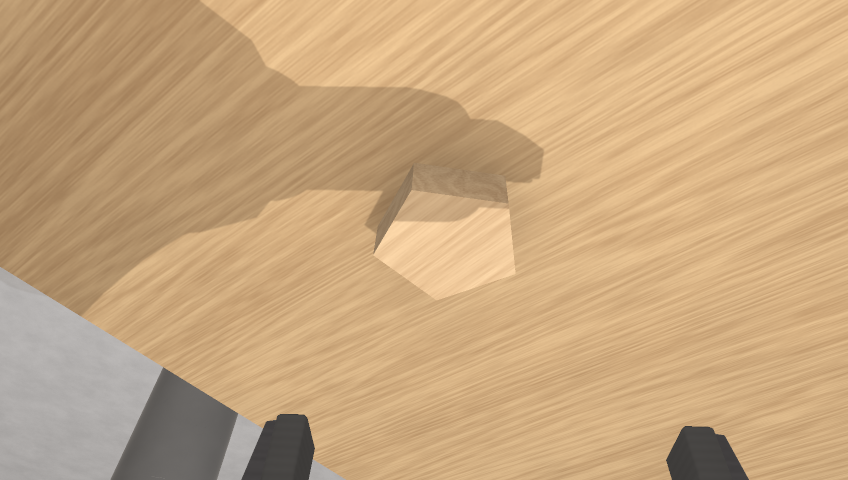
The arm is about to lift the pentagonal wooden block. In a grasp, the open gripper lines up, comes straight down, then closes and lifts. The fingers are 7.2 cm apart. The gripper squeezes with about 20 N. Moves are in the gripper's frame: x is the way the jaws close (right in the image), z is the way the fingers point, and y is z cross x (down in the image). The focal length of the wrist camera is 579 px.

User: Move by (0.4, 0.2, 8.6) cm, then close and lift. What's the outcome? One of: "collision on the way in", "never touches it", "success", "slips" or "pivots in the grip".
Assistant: success
